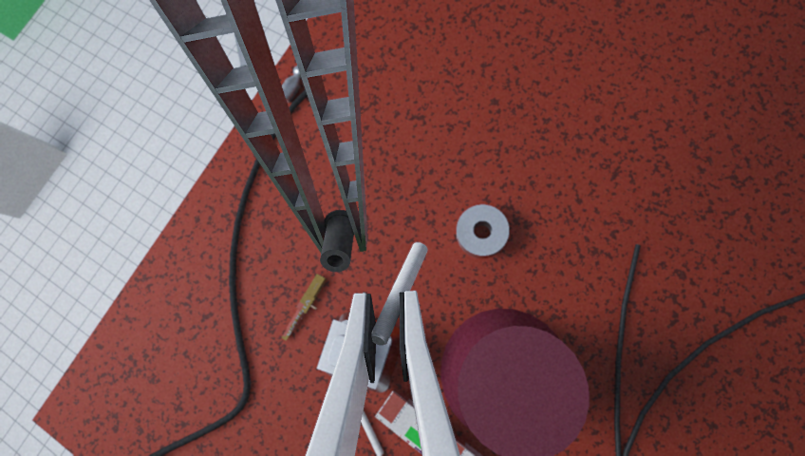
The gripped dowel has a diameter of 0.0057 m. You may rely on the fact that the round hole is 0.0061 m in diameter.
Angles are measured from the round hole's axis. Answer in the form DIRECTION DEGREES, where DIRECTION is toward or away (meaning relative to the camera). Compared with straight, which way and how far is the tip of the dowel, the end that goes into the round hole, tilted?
toward 8.5
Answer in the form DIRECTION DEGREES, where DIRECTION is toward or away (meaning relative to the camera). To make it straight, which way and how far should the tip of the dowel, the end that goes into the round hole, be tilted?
away 8.5
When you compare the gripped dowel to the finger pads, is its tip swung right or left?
Right
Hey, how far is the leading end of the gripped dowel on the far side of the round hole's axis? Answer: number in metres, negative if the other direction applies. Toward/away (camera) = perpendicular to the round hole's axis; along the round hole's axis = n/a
-0.010
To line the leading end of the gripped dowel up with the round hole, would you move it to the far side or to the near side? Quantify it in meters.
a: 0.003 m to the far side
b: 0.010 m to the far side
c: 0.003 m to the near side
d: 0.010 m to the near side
b
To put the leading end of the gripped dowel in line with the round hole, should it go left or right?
Left
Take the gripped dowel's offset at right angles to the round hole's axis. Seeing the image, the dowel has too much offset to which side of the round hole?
The right
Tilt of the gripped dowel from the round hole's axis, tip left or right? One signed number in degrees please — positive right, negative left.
19.7
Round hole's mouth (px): (335, 261)
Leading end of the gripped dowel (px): (420, 247)
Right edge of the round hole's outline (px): (343, 261)
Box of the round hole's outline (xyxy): [327, 254, 343, 267]
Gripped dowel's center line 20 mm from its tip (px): (402, 288)
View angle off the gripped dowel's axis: 49.0 degrees
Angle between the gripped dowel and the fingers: 20.6 degrees
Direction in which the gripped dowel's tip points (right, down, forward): [0.33, -0.66, 0.67]
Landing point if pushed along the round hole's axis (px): (420, 244)
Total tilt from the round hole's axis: 21.4 degrees
